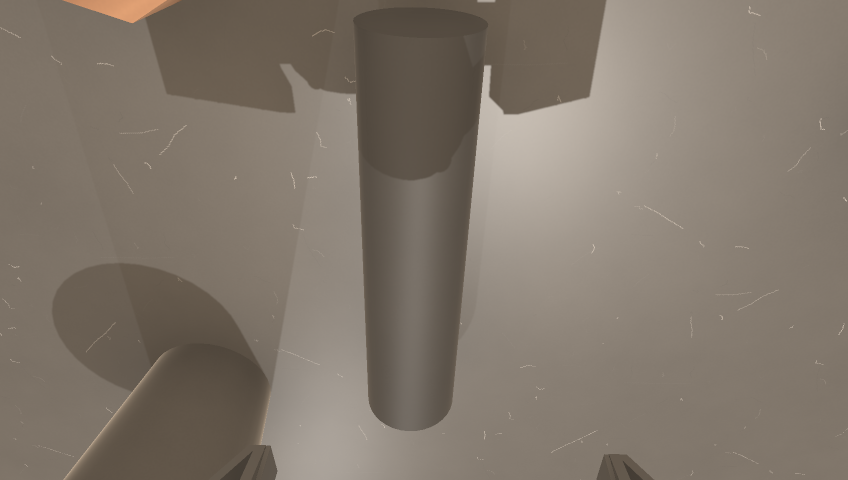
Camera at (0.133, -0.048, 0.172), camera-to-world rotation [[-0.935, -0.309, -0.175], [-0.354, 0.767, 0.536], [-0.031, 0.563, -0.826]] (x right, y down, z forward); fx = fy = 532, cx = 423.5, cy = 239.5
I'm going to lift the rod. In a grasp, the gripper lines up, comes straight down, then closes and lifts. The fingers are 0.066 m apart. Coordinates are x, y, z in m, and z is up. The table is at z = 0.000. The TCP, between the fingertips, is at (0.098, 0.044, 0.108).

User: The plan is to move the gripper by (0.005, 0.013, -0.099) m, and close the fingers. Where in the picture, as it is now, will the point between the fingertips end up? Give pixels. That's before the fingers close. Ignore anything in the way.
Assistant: (414, 235)

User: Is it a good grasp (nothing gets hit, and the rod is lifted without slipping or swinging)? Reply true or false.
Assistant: true
